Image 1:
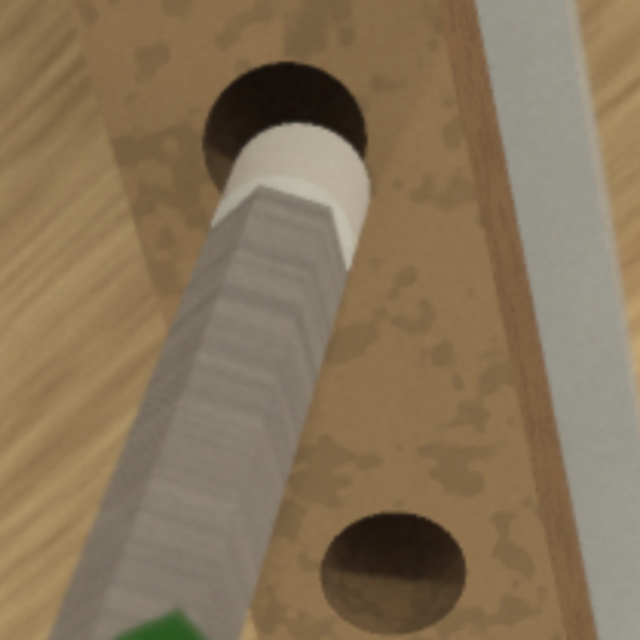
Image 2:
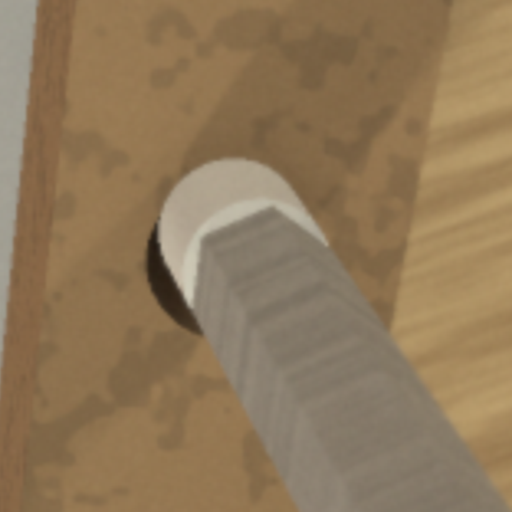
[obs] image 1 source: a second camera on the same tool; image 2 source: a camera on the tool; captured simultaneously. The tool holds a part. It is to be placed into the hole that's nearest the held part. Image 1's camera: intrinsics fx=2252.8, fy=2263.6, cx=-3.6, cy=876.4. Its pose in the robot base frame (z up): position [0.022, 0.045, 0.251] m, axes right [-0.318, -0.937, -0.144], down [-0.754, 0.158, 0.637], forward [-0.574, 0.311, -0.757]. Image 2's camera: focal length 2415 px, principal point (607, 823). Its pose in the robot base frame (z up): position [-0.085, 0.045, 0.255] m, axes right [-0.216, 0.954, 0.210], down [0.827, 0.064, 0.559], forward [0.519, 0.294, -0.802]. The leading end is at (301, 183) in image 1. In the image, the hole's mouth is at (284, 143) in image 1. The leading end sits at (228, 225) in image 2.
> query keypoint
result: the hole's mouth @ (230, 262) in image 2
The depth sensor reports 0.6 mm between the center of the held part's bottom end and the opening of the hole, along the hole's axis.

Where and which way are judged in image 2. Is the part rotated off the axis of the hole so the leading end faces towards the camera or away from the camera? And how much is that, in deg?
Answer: Towards, 1.1°
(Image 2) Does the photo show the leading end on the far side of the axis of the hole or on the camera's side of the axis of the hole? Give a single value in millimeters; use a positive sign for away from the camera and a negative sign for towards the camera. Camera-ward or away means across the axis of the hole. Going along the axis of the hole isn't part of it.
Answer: -3
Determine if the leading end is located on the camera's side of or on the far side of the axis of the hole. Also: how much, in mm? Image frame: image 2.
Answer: Camera's side, 3 mm
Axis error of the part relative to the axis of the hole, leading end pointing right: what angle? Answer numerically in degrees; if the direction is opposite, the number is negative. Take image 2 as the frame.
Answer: -7.3
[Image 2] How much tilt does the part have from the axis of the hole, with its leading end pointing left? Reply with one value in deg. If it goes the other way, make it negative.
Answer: 7.3
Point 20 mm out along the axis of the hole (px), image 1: (267, 281)
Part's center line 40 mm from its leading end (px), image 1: (179, 539)
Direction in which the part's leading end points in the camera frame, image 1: [0.25, -0.67, 0.70]
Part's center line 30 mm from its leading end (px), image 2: (351, 426)
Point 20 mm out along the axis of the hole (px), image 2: (260, 396)
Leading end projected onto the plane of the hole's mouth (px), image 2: (227, 221)
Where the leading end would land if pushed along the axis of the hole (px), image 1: (302, 180)
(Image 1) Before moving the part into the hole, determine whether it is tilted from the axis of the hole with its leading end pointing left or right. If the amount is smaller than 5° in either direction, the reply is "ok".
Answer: Right
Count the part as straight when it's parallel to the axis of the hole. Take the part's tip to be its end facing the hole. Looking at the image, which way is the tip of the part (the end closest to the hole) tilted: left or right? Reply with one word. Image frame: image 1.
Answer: right
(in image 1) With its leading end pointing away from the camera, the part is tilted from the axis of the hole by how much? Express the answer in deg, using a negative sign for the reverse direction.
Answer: -3.9
